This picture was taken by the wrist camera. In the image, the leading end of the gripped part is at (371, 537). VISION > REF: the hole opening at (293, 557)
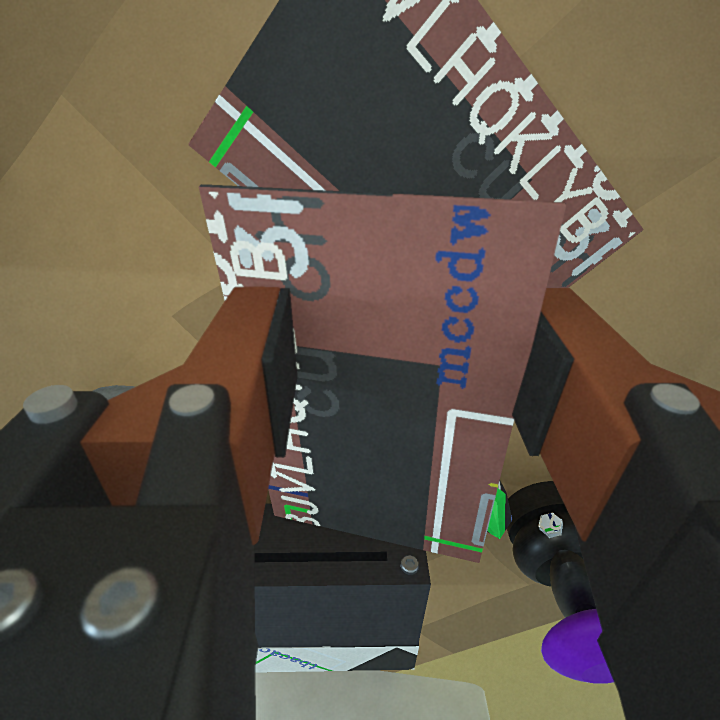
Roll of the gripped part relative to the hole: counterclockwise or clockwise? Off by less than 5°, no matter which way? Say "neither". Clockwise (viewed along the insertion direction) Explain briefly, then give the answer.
Across its leading end, its midline runs from (279, 515) to (473, 560)
Matched to the hole, that would run from (272, 540) to (471, 533)
So it's rolled about 16° clockwise
Answer: clockwise

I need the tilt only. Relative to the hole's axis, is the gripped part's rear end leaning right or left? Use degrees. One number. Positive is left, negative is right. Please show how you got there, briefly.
Leading end at (371, 537)
50 mm back along its center line: (368, 386)
If it were straight, that would be at (379, 386)
The difference has a component of 10.5 px left
At about 5.19 px/mm, that's 10.5 / 5.19 = 2.0 mm
Its rear end leans asin(2.0 / 50) = 2° that way, so its leading end points right
Answer: +2

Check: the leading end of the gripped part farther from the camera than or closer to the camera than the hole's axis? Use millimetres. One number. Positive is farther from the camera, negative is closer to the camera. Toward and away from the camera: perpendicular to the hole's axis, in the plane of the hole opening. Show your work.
Leading end at (371, 537), hole at (293, 557)
Gap along the axis ≈ 21.9 mm
Pushed straight in, it lands at (369, 581)
Its miss has a component of 30.3 px closer to the camera
Scale that way ≈ 3.3 px/mm
Offset = 30.3 / 3.3 = 9.2 mm
Answer: -9.2

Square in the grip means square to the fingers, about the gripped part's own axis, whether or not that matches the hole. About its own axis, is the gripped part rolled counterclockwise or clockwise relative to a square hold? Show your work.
Across its leading end, its midline runs from (279, 515) to (473, 560)
Square in the fingers, that would run from (272, 540) to (471, 533)
So it's rolled about 16° clockwise
Answer: clockwise

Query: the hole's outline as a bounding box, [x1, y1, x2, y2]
[197, 551, 387, 563]

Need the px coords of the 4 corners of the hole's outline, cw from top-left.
(200, 553), (386, 551), (387, 560), (197, 563)

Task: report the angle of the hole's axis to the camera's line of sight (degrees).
31°

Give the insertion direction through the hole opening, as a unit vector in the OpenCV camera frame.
[-0.01, 0.81, 0.59]

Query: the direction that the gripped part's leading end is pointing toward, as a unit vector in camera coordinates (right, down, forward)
[0.03, 0.81, 0.59]

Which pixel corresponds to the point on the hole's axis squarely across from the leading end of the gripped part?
(287, 512)
